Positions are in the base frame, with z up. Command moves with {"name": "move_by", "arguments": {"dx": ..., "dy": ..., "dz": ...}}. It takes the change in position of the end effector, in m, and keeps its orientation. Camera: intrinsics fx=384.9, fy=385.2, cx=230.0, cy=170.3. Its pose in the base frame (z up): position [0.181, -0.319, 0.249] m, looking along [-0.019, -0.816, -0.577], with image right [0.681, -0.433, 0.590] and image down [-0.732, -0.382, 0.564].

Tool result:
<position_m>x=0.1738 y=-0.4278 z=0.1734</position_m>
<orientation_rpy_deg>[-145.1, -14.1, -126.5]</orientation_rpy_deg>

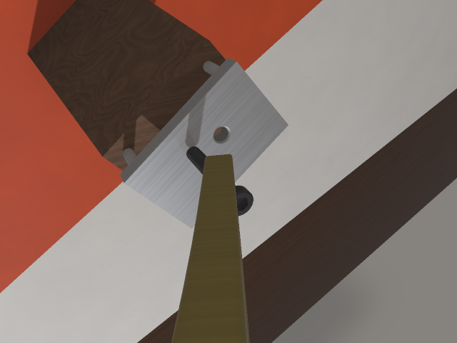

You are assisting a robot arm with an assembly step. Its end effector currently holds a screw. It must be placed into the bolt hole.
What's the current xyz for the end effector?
x=0.1738 y=-0.4278 z=0.1734
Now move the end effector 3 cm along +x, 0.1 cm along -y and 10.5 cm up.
{"name": "move_by", "arguments": {"dx": 0.0300, "dy": -0.0010, "dz": 0.1050}}
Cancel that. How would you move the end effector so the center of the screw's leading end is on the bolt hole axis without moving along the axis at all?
{"name": "move_by", "arguments": {"dx": 0.0134, "dy": -0.0057, "dz": 0.0017}}
